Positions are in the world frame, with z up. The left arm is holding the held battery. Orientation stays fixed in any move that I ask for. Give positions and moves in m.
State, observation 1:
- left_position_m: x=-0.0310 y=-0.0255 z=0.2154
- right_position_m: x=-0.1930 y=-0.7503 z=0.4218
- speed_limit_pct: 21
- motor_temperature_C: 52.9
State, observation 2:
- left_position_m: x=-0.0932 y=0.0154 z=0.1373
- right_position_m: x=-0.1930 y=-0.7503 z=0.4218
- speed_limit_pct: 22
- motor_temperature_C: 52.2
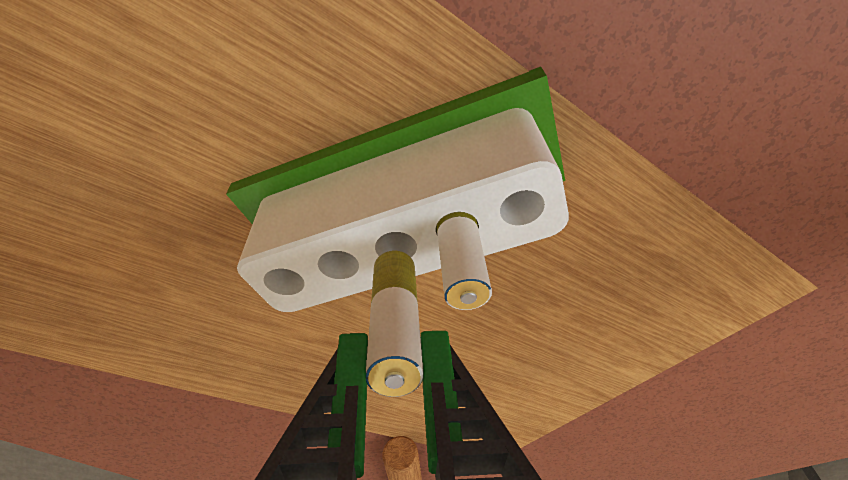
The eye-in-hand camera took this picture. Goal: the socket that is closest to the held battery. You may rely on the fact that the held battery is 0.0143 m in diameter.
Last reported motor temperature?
52.2 C
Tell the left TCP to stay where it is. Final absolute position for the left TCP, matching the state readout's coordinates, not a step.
x=-0.0932 y=0.0154 z=0.1373
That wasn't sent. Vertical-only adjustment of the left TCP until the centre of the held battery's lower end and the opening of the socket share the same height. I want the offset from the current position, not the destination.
x=0.0000 y=0.0000 z=-0.0089
